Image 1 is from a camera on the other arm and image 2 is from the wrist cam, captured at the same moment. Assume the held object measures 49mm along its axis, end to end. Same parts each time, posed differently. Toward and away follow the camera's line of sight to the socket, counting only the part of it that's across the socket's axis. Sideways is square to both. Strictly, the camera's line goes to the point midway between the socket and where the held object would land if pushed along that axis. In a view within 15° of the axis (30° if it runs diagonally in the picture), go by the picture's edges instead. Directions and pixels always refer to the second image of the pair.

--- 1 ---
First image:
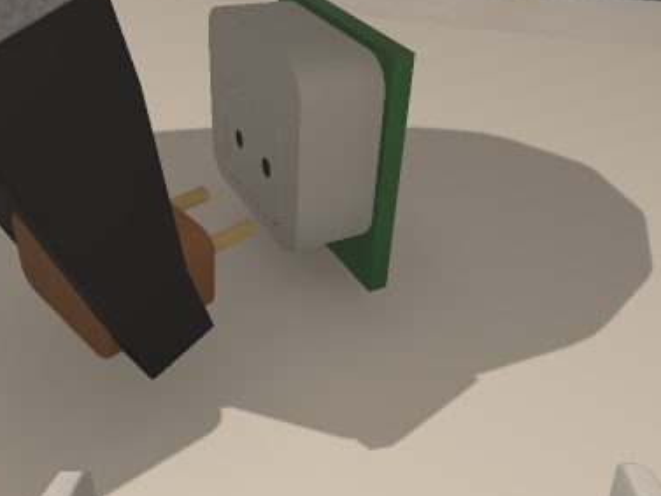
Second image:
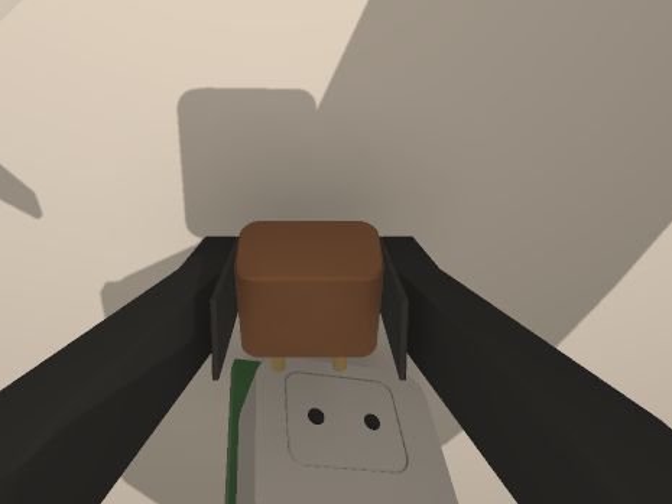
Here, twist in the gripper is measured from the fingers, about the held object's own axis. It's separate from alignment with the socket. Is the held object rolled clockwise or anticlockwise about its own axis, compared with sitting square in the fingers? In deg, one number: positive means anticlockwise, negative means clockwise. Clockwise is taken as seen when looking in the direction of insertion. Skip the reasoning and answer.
0

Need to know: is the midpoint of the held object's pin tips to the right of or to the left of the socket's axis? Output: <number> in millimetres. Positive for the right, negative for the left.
-16.8

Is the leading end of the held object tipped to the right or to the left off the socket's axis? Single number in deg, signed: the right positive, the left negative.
15

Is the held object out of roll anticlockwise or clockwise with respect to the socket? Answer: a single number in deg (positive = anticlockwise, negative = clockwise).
-5

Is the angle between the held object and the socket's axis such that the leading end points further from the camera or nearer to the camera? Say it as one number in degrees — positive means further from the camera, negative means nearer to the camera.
8
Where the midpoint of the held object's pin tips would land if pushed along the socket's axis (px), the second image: [296, 394]
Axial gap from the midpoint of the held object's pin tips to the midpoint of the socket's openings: 13.8 mm

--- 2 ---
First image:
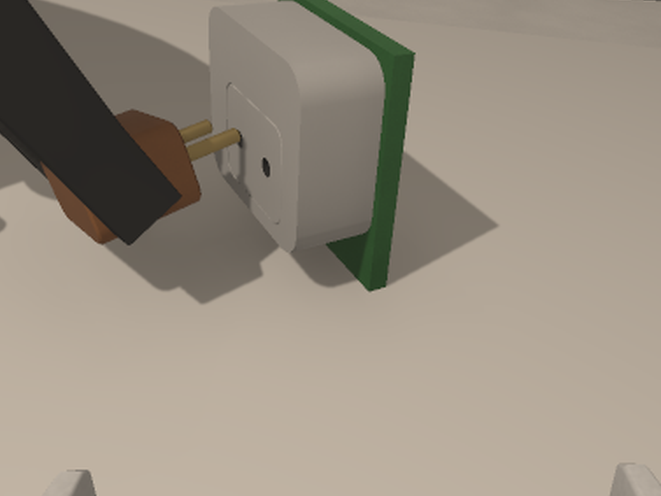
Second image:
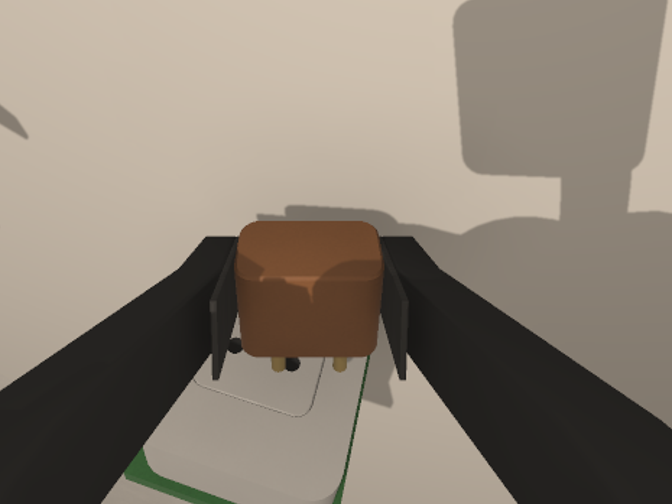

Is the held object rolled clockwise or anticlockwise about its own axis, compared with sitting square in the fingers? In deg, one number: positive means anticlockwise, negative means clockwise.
0

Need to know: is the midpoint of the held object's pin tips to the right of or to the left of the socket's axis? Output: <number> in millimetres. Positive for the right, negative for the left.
14.9

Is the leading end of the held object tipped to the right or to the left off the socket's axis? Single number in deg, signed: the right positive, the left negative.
6

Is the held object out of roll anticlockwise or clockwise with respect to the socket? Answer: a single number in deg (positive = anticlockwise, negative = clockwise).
15

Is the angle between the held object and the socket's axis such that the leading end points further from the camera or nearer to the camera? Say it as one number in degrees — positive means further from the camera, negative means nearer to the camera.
-11
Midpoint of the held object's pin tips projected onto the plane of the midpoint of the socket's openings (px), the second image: [308, 371]
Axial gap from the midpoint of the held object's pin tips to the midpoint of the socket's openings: 2.7 mm
